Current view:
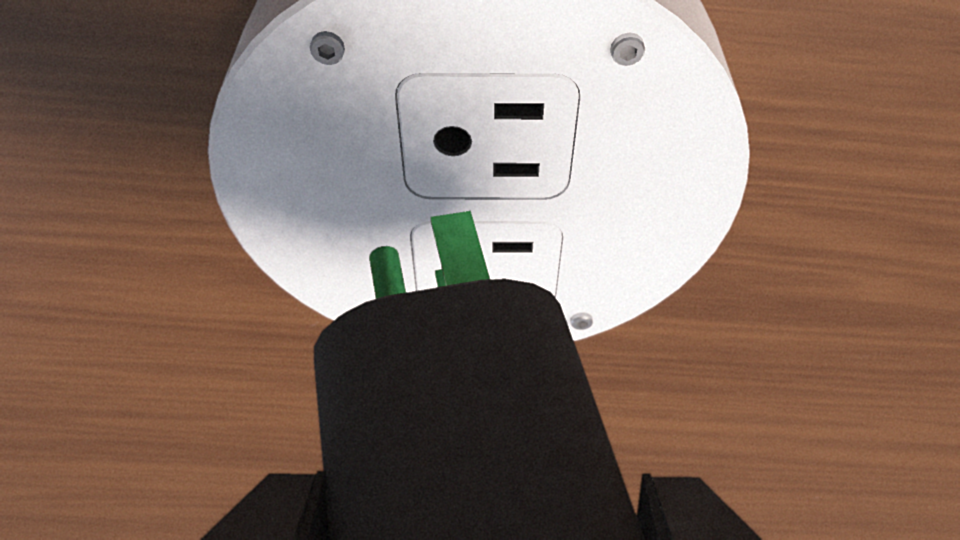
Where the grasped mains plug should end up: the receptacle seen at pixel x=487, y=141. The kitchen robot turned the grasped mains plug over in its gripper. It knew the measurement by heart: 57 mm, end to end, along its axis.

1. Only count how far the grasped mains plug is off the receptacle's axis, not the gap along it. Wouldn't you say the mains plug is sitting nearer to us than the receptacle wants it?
No

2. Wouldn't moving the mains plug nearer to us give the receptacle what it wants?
Yes

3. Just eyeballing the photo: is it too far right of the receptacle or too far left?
It's too far left.

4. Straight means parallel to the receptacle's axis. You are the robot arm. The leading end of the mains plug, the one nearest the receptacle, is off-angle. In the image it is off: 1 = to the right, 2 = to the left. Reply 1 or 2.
2
